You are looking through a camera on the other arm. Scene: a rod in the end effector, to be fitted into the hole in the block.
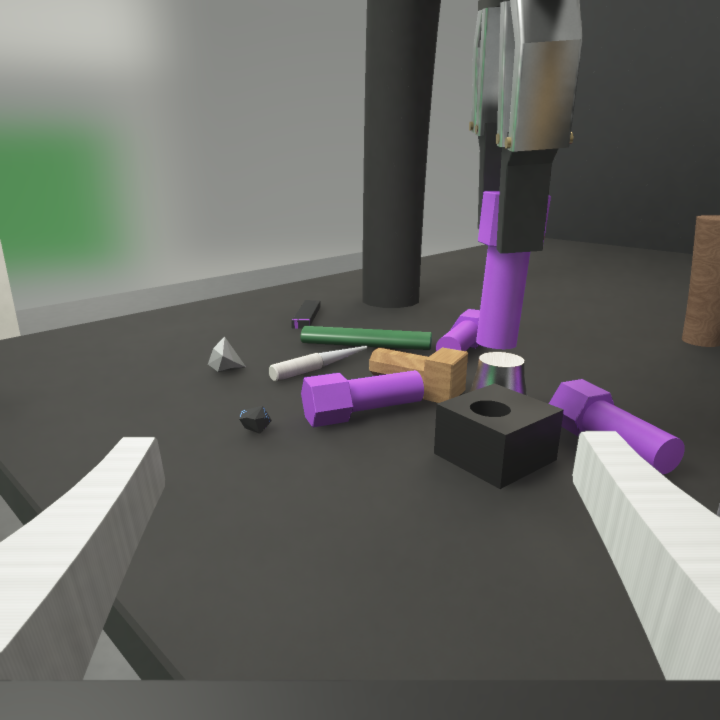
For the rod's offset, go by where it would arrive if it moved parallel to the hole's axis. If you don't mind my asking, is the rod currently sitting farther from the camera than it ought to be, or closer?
farther
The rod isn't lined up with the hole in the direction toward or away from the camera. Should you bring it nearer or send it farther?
Nearer
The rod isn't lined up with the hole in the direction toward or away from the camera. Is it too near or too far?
Too far
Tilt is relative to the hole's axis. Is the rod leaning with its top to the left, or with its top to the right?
Top to the right
